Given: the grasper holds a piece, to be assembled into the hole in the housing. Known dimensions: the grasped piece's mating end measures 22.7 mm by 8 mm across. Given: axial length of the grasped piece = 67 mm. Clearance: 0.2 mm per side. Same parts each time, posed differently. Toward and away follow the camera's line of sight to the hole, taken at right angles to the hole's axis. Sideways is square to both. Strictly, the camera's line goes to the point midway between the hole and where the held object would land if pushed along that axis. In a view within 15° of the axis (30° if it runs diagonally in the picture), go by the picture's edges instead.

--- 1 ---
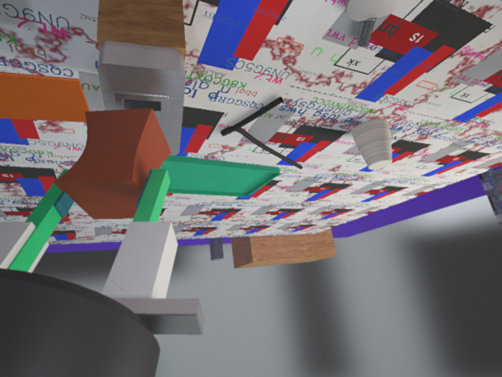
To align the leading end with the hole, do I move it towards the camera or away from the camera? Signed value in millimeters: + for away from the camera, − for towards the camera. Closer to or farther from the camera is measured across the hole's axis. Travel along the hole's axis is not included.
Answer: -0.8
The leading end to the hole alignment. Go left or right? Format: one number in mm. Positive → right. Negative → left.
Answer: 2.2
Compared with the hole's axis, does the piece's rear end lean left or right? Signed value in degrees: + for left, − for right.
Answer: 11
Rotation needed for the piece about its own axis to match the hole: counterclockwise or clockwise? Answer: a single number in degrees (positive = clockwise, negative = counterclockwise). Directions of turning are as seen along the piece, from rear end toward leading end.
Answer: 18
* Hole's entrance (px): [142, 105]
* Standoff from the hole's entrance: 5.1 mm

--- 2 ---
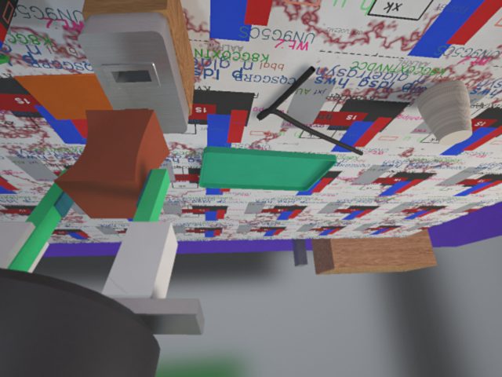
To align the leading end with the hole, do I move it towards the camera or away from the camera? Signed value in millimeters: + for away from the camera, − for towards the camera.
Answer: -8.5
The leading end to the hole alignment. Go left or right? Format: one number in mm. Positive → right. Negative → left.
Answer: -8.5
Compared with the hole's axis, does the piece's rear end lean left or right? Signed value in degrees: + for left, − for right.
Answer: 3
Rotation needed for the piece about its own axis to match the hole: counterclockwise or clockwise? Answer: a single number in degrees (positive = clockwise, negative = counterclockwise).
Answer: 0
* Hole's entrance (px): [131, 76]
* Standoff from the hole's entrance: 19.8 mm

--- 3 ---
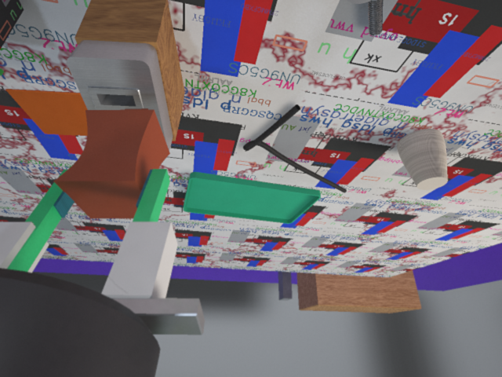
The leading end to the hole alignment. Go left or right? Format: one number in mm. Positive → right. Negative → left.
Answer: -14.1
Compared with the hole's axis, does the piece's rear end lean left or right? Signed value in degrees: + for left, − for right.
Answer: -3
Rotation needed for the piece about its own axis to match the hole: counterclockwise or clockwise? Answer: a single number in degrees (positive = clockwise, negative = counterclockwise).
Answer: 4
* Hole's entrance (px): [116, 100]
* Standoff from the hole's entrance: 11.8 mm

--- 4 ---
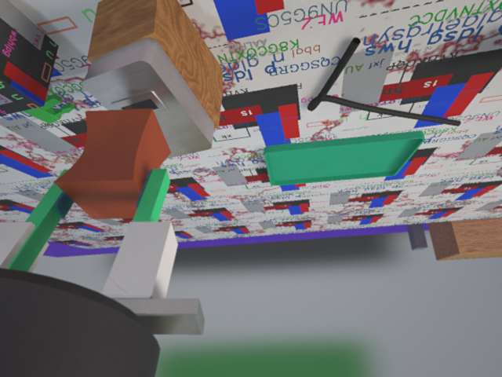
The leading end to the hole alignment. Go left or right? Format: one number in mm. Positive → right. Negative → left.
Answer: 0.1
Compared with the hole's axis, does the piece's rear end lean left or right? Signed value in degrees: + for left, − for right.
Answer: 0
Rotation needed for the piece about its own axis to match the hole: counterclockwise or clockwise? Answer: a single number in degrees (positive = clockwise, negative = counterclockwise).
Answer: -18
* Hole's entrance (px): [139, 107]
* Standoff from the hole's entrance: 3.3 mm

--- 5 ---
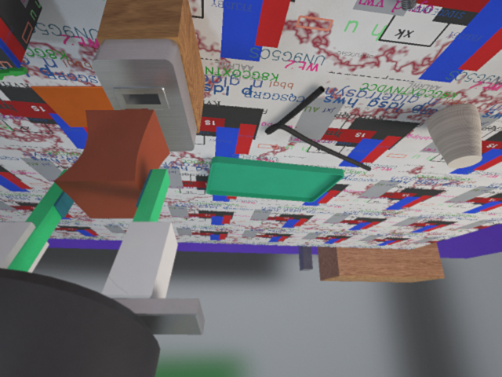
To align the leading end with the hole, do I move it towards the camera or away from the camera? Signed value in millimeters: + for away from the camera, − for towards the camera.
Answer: 0.0
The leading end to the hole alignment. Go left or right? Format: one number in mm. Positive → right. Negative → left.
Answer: 0.0
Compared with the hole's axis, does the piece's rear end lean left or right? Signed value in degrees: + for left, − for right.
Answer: 0
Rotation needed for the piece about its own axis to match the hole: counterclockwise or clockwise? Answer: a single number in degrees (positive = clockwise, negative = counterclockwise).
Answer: 0
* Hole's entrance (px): [141, 99]
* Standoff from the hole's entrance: 11.6 mm
